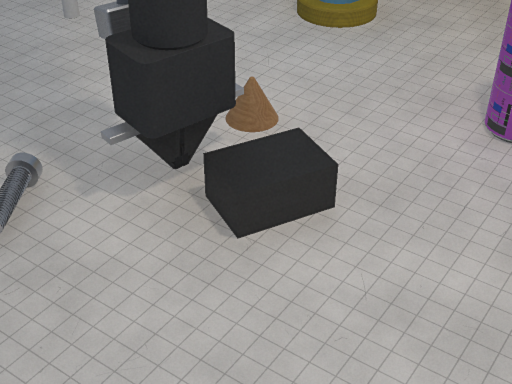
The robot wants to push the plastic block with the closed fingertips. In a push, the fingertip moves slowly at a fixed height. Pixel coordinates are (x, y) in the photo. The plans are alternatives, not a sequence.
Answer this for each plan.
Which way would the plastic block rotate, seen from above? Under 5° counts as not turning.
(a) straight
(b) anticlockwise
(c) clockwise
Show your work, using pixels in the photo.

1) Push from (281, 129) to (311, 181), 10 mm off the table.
Center of mass: (269, 180)
Looking along the push, its line passes 33 mm left of the center of mass.
Pushing on the left turns it clockwise.
Answer: c

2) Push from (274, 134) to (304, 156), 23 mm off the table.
Center of mass: (269, 180)
Looking along the push, its line passes 35 mm left of the center of mass.
Pushing on the left turns it clockwise.
Answer: c

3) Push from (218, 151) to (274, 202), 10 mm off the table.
Center of mass: (269, 180)
Looking along the push, its line passes 5 mm right of the center of mass.
Pushing on the right turns it counterclockwise.
Answer: b

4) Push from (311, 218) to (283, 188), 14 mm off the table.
Center of mass: (269, 180)
Looking along the push, its line passes 7 mm right of the center of mass.
Pushing on the right turns it counterclockwise.
Answer: b

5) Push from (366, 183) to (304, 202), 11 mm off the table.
Center of mass: (269, 180)
Looking along the push, its line passes 25 mm left of the center of mass.
Pushing on the left turns it clockwise.
Answer: c
